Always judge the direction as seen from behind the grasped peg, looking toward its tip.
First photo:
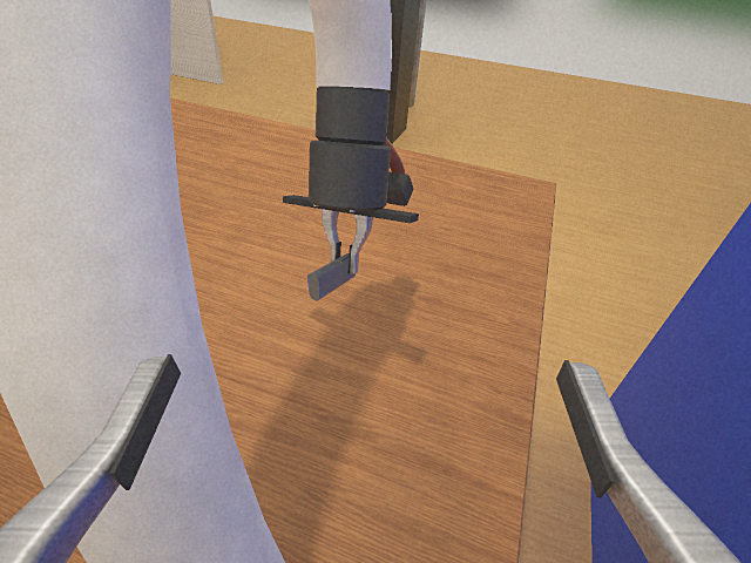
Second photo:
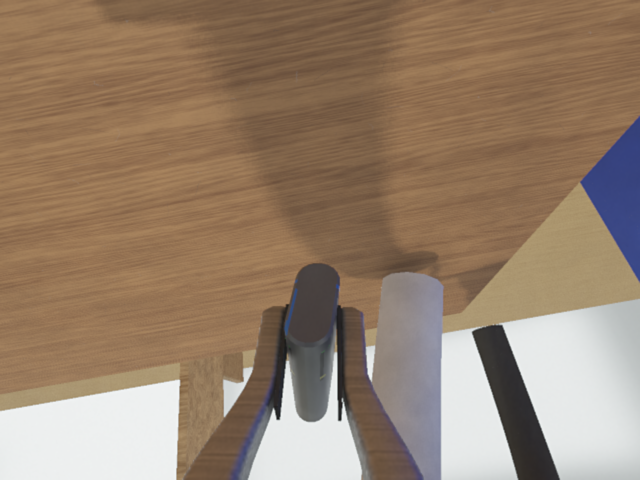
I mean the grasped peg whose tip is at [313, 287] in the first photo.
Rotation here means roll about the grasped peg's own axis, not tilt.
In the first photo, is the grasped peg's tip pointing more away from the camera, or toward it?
Toward

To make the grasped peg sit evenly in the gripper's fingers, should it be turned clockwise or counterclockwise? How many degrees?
Counterclockwise, 7.5 degrees
